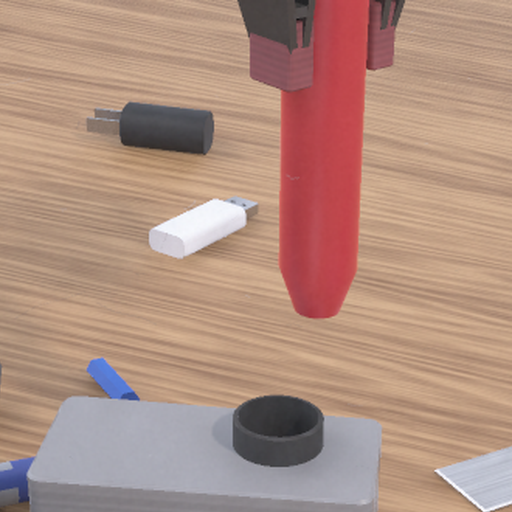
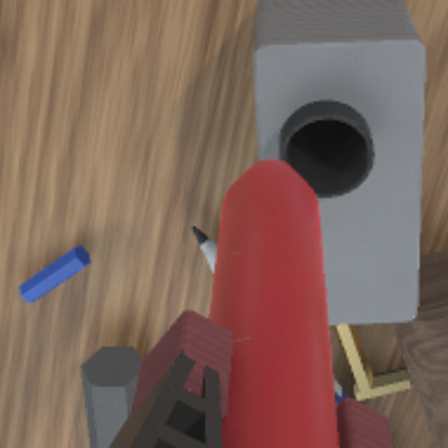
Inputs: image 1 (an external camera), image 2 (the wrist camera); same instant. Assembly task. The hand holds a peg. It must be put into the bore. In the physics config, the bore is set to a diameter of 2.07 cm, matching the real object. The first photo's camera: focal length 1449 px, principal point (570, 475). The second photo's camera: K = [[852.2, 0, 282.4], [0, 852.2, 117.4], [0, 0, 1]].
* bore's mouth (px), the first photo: (278, 416)
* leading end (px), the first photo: (317, 308)
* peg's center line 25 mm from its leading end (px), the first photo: (319, 218)
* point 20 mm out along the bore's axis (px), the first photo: (279, 348)
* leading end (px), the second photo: (271, 183)
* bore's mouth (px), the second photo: (326, 157)
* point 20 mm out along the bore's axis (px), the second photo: (331, 199)
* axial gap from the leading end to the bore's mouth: 25.5 mm
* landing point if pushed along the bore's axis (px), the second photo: (271, 130)
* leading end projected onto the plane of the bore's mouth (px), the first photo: (314, 394)
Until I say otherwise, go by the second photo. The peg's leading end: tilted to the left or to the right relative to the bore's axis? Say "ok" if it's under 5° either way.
ok
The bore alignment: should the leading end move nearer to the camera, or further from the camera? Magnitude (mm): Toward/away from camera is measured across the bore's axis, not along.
8.0 mm further
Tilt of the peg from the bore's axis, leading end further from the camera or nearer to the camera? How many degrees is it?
0°
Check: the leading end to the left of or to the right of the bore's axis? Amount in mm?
13.0 mm left
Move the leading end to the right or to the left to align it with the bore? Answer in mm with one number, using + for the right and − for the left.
+13.0
